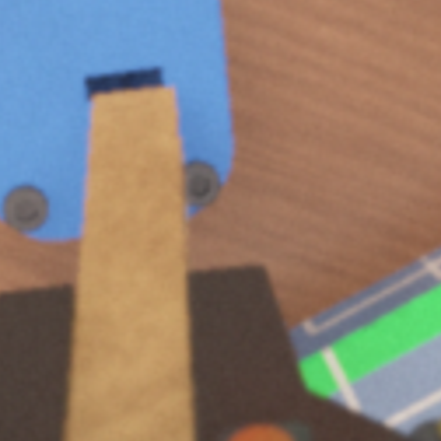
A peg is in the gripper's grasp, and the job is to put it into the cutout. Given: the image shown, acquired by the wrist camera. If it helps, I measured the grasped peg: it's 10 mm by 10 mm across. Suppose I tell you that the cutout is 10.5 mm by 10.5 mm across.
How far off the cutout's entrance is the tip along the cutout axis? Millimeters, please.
Can't tell exactly from nearly end-on: roughly 4 to 22 mm. A look from the side would help.
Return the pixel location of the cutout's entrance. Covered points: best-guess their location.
[127, 109]
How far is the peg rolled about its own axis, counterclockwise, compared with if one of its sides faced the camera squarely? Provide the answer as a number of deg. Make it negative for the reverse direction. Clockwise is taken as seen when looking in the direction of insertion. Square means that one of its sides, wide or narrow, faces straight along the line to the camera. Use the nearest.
7.4
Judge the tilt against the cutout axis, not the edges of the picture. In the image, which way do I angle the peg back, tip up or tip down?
Tip down
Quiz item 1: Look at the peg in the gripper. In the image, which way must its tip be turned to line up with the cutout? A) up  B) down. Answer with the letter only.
B
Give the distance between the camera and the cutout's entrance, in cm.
16.9 cm
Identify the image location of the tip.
[138, 127]
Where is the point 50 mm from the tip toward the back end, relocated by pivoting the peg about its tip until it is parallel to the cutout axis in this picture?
[219, 245]
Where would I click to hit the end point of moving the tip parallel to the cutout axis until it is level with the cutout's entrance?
[126, 109]
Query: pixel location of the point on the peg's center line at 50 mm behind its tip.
[138, 371]
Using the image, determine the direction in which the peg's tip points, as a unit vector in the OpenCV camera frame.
[0.00, -0.63, 0.77]
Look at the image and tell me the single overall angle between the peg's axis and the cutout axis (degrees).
16.3°
